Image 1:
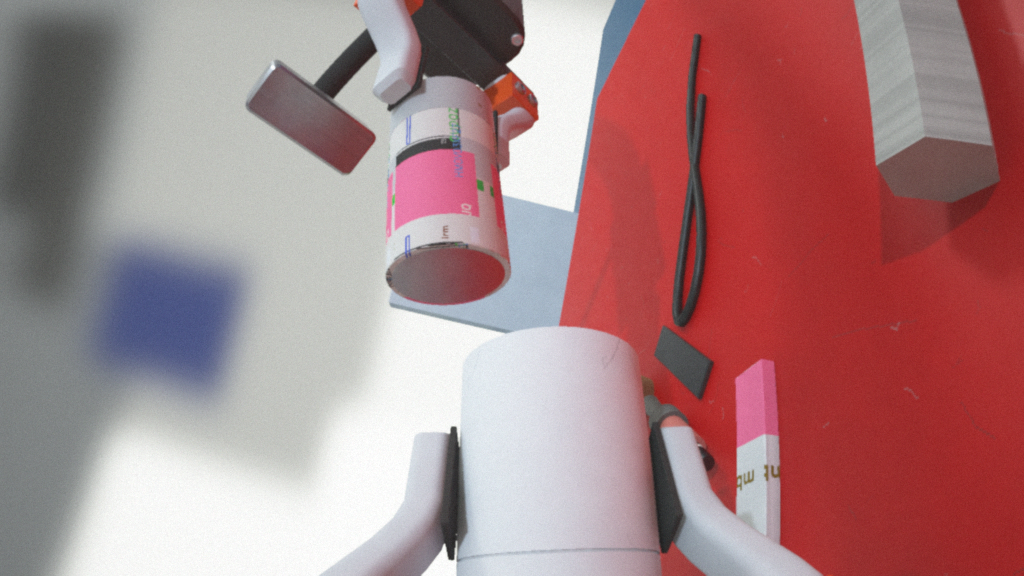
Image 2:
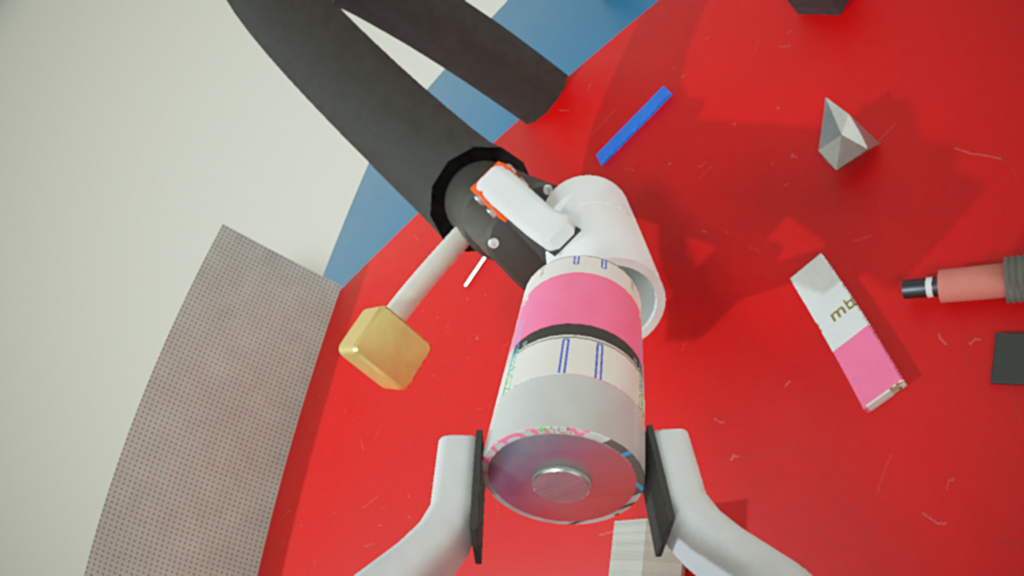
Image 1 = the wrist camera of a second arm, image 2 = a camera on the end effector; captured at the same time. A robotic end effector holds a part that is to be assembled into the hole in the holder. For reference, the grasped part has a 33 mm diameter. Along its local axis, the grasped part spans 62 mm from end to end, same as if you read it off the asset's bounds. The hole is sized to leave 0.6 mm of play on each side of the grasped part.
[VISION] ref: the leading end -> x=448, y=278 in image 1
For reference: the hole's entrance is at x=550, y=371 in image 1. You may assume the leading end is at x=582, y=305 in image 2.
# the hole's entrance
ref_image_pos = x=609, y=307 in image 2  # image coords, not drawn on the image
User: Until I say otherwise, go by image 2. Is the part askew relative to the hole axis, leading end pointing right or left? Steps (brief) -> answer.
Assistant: Leading end at x=582, y=305
50 mm back along its center line: x=566, y=441
If it were straight, that would be at x=604, y=441
The difference has a component of 37.1 px left
At about 4.72 px/mm, that's 37.1 / 4.72 = 7.9 mm
Its rear end leans asin(7.9 / 50) = 9° that way, so its leading end points right
=> Right
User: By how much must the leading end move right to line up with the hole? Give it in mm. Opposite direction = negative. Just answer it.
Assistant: 8.1
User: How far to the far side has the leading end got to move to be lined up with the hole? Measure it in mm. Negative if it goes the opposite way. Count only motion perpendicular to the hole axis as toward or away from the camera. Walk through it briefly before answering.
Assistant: Image 2: leading end at x=582, y=305, hole at x=609, y=307
Image 1: leading end at x=448, y=278, hole at x=550, y=371
Let g be the gap along the axis, d the offset away from image 2's camera, and s the offset to the right in image 2
s ≈ -8.1 mm
In image 2 it looks -2.4 mm out along the axis: 0.6 g + 0.8 d + 0.03 s = -2.4
In image 1 it looks 25.3 mm out along the axis: 0.9 g + 0.15 d - 0.41 s = 25.3
Solving: g = 28.4 mm, d = -24.0 mm
=> 24.0
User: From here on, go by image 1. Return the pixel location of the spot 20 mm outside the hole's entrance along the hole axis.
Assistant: x=547, y=298
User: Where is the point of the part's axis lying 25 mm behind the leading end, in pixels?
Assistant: x=444, y=201
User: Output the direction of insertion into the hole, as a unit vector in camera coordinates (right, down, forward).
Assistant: [0.01, 0.81, -0.58]
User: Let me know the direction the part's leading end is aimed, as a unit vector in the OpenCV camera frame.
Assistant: [0.10, 0.88, -0.47]
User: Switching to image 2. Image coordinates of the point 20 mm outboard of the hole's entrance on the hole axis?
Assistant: x=617, y=343
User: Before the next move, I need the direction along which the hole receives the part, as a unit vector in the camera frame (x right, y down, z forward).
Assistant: [0.00, -0.54, 0.84]
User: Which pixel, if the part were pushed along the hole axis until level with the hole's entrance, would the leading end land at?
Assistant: x=573, y=254
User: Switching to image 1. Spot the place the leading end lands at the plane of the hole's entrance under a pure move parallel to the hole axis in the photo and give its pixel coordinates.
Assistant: x=441, y=377
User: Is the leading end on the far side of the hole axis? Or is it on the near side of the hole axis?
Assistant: Far side
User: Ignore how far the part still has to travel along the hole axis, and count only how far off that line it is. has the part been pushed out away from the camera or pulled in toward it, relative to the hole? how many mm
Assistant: pushed out away from the camera, 3.6 mm
